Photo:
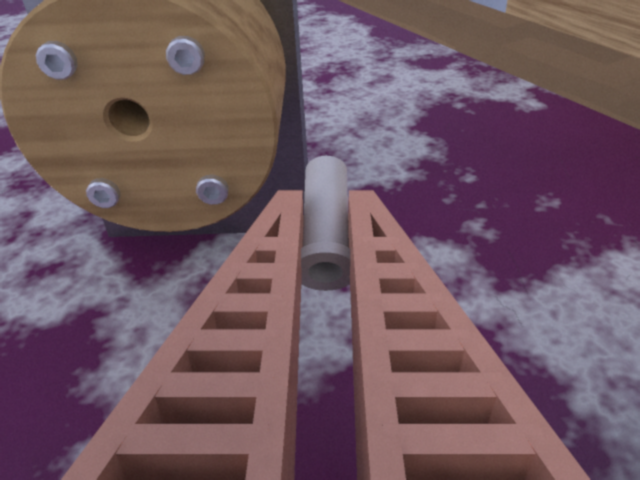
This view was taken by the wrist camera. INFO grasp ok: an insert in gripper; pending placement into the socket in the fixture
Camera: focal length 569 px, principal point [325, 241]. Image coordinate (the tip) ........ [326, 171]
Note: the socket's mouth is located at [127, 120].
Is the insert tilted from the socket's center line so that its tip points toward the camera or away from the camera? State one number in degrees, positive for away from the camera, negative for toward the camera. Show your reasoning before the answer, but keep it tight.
If it were straight, the insert would be seen about 33° from end-on
It's seen about 44° from end-on
Its back end leans 44 - 33 = 11° away from the camera, so its tip points toward the camera
Final answer: -11
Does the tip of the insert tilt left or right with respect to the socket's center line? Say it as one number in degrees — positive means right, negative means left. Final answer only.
-3
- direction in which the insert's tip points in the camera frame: [0.01, -0.77, 0.63]
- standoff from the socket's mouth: 11.6 mm
